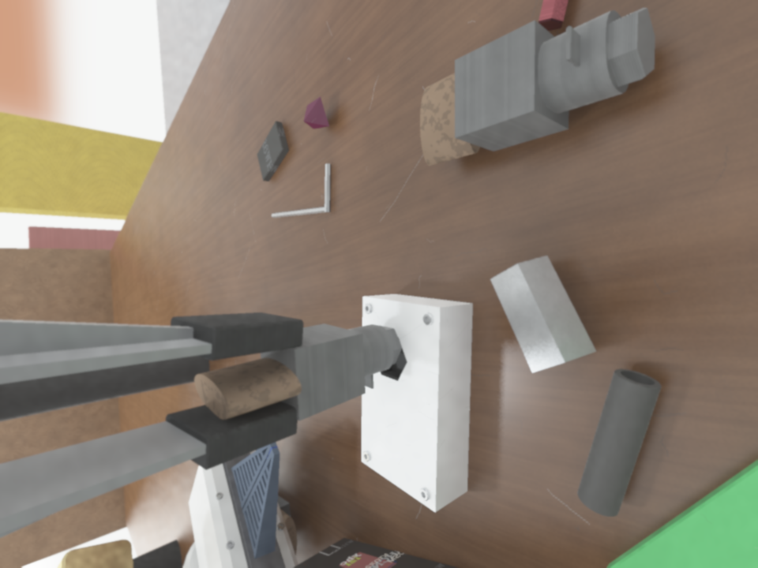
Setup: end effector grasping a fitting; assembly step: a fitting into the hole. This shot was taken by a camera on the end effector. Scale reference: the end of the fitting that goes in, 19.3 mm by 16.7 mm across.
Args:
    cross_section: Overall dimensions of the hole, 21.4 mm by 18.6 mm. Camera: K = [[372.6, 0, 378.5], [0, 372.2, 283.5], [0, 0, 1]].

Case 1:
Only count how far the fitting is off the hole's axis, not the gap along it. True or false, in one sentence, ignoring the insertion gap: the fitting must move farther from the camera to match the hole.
True, it must move farther from the camera.
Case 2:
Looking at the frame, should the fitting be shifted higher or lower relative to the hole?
Lower
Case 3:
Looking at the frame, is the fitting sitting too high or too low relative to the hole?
Too high
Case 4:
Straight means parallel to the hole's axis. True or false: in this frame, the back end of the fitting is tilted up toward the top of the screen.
False
